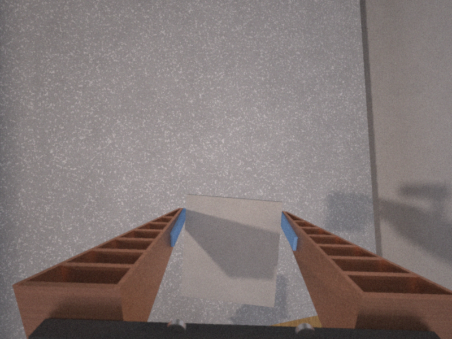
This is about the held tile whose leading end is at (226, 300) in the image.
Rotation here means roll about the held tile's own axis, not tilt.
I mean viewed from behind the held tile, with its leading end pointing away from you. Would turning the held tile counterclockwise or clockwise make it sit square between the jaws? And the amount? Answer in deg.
Counterclockwise, 5°
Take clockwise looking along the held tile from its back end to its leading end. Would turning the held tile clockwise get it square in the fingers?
No
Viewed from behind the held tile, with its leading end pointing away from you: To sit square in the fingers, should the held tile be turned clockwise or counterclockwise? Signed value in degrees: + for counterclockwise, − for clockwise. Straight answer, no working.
5
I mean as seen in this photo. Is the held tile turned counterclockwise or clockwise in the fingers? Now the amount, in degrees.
Clockwise, 5°
